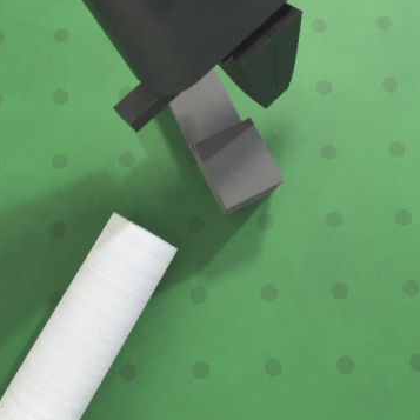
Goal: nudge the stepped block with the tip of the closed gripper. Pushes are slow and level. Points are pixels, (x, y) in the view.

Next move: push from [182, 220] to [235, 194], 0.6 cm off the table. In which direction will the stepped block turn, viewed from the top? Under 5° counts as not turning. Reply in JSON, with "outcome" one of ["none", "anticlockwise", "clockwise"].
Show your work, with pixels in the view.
In the view, it goes mostly right.
The center of mass is at [223, 147]. Projected to the push's height, it's at [222, 151].
The push's line passes below the center of mass.
Pushing right, below the center of mass, turns it counterclockwise.
Answer: {"outcome": "anticlockwise"}
